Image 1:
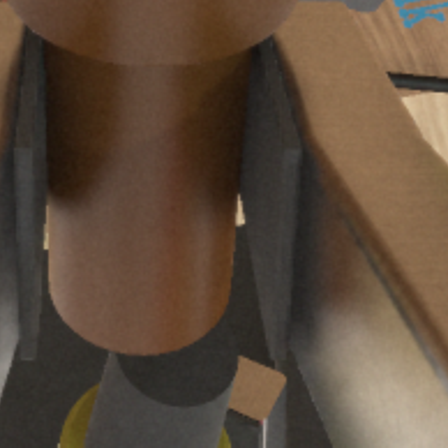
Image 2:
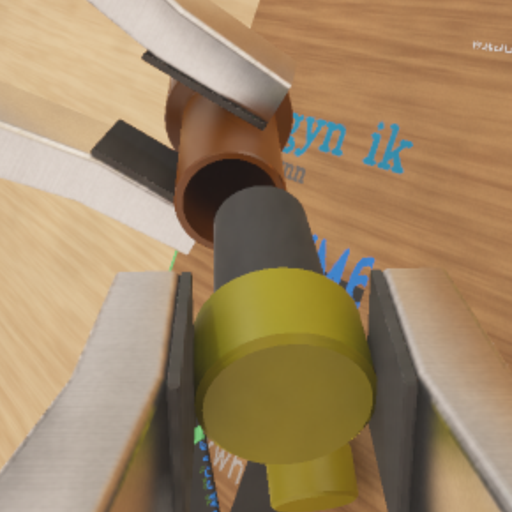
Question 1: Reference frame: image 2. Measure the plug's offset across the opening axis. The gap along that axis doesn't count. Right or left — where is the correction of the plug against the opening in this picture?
Left
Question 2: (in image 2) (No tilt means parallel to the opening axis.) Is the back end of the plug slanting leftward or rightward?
It slants rightward.
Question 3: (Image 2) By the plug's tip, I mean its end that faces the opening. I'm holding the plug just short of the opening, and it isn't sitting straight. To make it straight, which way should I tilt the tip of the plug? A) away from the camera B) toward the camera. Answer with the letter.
A
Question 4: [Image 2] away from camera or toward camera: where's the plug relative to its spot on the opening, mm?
toward camera, 2.9 mm
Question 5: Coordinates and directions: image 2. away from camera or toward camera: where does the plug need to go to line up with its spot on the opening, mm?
away from camera, 2.9 mm
